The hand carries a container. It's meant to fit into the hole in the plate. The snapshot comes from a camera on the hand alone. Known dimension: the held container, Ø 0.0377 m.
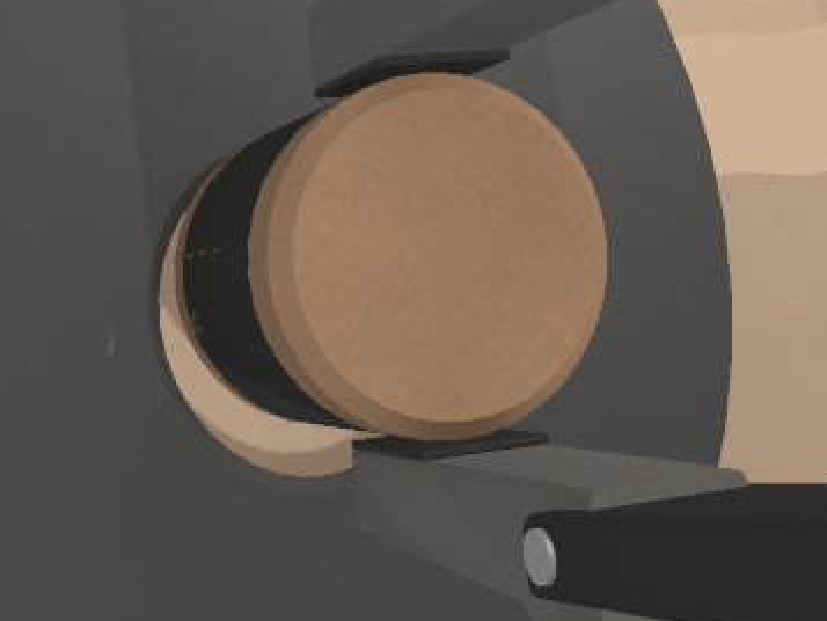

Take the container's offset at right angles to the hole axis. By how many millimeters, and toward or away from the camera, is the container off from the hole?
2.6 mm toward the camera.
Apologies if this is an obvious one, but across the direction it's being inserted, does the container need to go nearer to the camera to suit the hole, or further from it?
further
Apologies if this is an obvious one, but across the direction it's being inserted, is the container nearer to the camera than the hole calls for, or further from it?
nearer
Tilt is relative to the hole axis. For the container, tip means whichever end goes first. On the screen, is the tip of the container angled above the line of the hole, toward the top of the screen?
Yes
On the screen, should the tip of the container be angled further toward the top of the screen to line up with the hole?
No
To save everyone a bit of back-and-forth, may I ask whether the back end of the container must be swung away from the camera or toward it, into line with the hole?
Away
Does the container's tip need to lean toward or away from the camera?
It needs to lean toward the camera.
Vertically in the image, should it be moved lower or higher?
Lower
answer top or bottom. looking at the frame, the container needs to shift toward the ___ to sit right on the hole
bottom
